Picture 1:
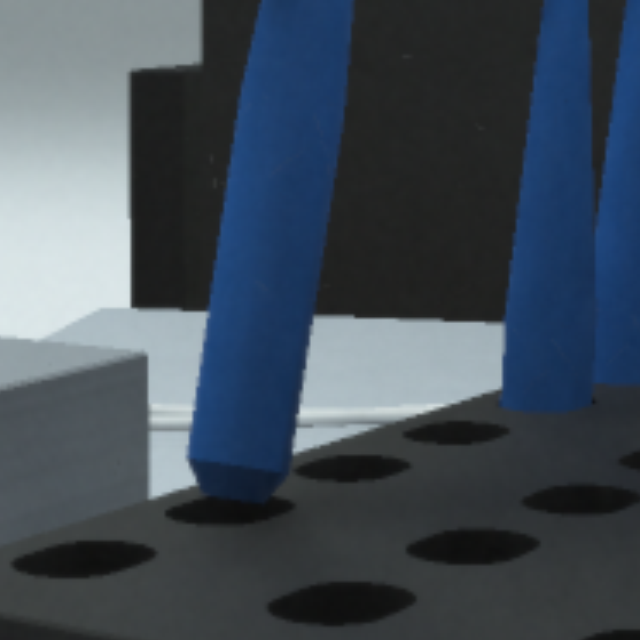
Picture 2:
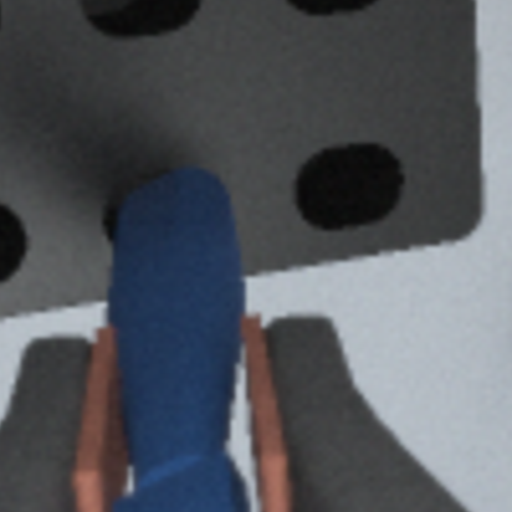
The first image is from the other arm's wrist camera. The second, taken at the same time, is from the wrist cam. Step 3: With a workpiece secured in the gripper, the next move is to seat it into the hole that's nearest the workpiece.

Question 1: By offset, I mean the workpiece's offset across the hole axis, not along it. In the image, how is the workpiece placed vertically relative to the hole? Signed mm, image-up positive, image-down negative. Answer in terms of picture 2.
+1.5 mm
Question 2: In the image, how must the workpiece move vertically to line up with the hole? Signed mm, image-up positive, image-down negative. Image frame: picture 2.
-1.5 mm
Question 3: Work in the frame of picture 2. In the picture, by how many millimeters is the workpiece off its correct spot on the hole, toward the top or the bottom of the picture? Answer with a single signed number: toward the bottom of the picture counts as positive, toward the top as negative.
-1.5 mm
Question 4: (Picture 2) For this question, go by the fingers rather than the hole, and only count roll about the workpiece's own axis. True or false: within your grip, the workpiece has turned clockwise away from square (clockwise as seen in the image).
False
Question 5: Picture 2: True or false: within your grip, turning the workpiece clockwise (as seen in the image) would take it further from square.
False
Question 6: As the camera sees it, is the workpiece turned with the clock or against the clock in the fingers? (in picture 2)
against
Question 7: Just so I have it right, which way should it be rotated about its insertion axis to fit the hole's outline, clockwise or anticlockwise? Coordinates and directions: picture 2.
Clockwise
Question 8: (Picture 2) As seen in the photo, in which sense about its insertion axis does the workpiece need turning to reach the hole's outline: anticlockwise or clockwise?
clockwise
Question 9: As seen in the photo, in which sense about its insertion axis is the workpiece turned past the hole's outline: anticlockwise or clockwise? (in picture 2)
anticlockwise
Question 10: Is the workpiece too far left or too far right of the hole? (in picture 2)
right
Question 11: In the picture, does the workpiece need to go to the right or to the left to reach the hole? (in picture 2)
It needs to go to the left.
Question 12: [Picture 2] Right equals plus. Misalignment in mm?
1.2 mm
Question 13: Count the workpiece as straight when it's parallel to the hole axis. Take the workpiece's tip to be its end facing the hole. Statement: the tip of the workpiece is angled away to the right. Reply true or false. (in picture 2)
true
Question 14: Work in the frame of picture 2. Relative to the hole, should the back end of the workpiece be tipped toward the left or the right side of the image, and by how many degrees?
Toward the right side, 15 degrees
